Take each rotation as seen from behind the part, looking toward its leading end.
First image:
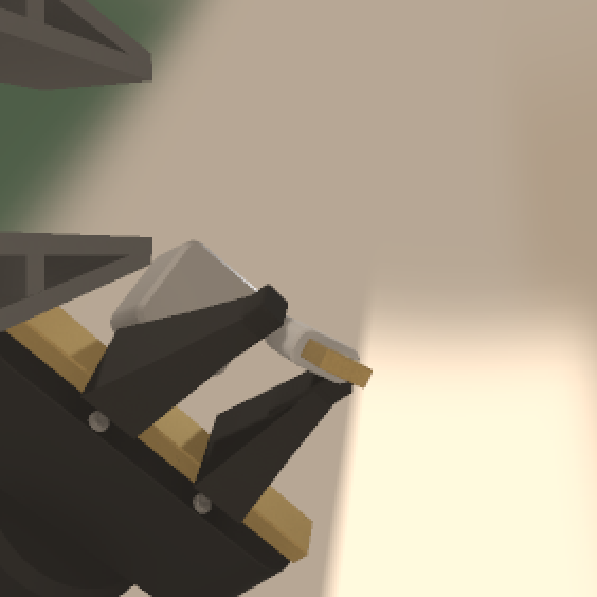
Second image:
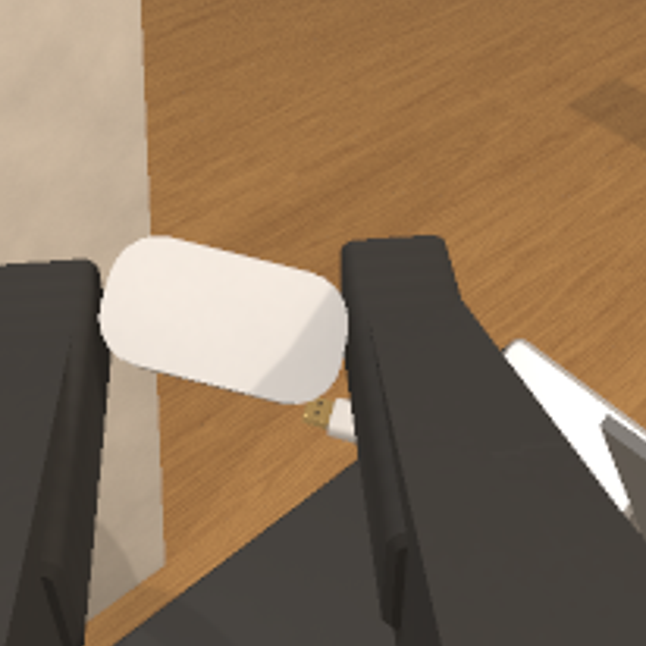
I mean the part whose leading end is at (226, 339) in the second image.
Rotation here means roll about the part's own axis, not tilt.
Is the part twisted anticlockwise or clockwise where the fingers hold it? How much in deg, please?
17.2° clockwise
